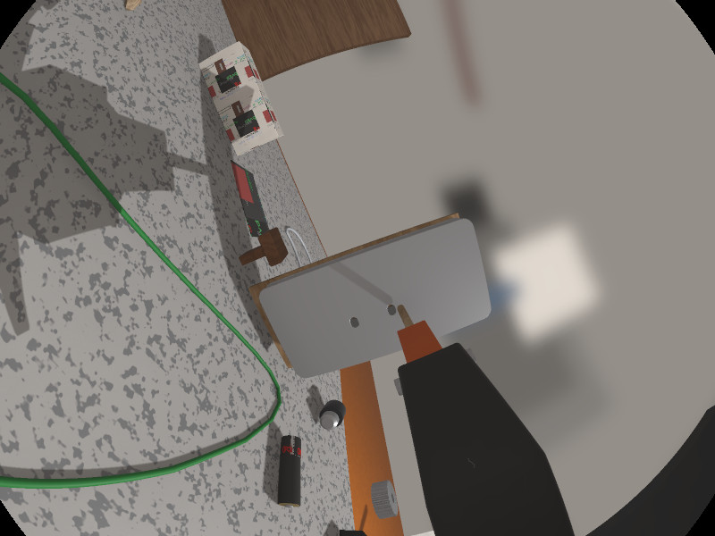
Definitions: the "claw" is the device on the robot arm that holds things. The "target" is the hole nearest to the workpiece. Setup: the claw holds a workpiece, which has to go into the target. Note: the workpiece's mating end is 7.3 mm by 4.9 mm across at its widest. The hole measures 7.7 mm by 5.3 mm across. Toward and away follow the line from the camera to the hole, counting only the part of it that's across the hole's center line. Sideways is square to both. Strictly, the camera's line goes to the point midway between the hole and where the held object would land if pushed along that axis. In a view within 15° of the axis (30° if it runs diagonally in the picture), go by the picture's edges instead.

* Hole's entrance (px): x=391, y=309
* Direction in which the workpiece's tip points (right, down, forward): [-0.01, -0.20, 0.98]
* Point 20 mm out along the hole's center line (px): x=395, y=321
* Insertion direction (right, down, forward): [0.00, -0.23, 0.97]
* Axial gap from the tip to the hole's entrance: 2.4 mm
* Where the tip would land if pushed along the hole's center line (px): x=400, y=308
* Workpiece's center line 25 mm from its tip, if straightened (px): x=408, y=325

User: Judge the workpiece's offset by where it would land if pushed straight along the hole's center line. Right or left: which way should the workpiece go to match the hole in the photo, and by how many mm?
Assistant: Left, 6.1 mm

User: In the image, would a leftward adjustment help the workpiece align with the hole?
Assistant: Yes
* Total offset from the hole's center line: 6.3 mm
